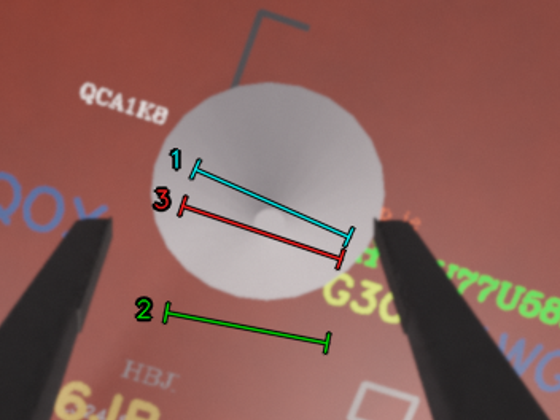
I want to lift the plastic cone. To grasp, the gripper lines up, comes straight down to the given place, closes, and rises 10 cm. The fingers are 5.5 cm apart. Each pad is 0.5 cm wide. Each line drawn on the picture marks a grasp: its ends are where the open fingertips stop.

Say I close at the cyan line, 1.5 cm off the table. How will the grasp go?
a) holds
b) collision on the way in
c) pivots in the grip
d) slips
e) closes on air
d
